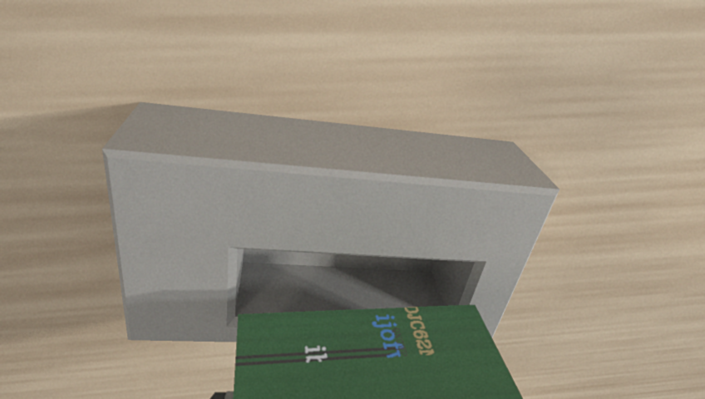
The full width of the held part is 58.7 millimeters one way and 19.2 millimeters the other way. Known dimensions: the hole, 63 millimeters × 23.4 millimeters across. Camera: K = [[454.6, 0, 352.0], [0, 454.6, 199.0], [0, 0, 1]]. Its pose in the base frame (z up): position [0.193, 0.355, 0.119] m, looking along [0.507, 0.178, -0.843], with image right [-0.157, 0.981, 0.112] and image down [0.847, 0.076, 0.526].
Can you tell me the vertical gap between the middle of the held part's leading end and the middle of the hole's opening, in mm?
10.5

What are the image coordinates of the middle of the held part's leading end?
[357, 334]

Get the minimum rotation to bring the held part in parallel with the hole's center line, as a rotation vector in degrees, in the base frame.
[3, -2, 0]

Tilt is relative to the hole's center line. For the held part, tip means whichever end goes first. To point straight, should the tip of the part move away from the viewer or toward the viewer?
away

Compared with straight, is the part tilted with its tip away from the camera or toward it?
It's tilted with its tip toward the camera.

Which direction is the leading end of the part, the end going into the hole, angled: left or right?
left

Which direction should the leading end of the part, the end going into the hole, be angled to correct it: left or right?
right

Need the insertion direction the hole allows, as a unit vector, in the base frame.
[0.00, 0.00, -1.00]

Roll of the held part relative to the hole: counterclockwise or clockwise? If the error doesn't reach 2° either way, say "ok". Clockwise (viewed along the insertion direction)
Counterclockwise

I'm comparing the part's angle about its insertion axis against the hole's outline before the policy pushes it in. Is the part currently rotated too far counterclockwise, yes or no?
Yes.

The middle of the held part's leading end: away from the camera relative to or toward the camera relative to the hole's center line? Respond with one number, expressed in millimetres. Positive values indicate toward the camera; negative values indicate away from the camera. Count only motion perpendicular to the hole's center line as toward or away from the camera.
-3.8

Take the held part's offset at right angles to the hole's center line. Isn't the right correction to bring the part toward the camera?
Yes

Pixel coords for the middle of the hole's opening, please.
[355, 294]

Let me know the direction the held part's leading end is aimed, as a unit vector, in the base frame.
[-0.03, -0.05, -1.00]

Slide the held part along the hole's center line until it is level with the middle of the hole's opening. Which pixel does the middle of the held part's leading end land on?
[353, 305]

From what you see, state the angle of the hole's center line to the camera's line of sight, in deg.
44
